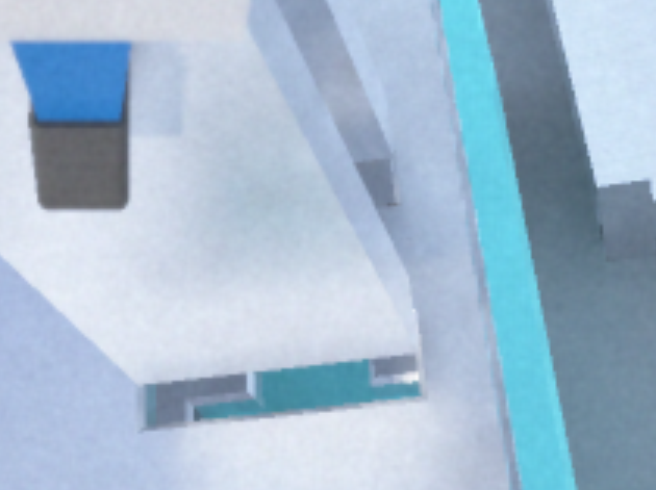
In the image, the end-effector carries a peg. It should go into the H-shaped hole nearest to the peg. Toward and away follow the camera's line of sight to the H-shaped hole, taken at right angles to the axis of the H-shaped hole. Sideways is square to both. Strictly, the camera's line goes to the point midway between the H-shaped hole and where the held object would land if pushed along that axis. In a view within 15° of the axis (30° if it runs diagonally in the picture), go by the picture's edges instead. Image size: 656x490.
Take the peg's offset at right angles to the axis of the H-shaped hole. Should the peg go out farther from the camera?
No

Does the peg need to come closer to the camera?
Yes.

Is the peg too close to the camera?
No.

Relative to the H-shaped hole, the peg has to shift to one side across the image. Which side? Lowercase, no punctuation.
left
